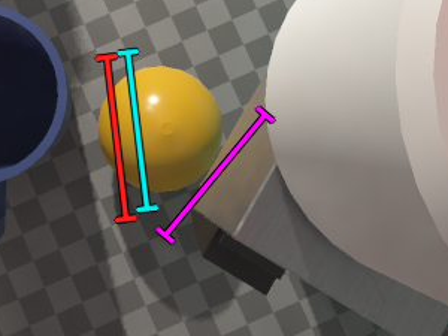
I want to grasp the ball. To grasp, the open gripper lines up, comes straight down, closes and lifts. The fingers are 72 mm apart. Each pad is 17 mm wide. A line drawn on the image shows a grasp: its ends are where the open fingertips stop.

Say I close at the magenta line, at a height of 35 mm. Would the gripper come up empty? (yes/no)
yes
